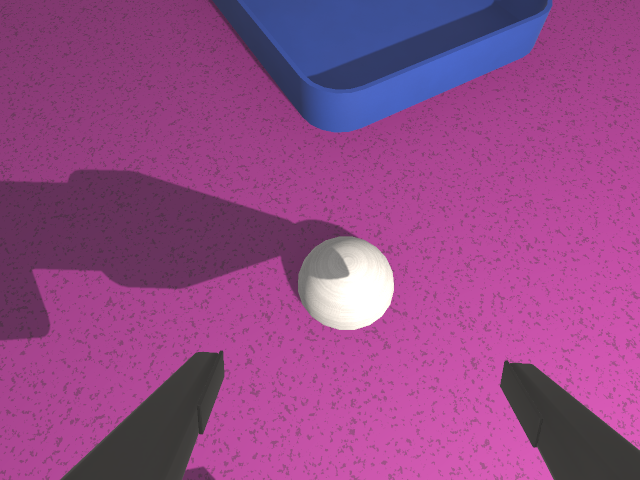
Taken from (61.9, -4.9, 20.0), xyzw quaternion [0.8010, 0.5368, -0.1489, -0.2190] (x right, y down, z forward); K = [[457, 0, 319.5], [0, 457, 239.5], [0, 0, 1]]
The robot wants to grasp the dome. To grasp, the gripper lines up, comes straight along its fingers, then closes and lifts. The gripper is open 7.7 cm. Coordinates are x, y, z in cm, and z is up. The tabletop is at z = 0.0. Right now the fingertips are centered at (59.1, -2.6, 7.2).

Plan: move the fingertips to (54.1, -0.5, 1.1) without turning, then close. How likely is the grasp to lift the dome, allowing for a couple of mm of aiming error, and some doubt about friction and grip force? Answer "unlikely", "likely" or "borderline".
borderline
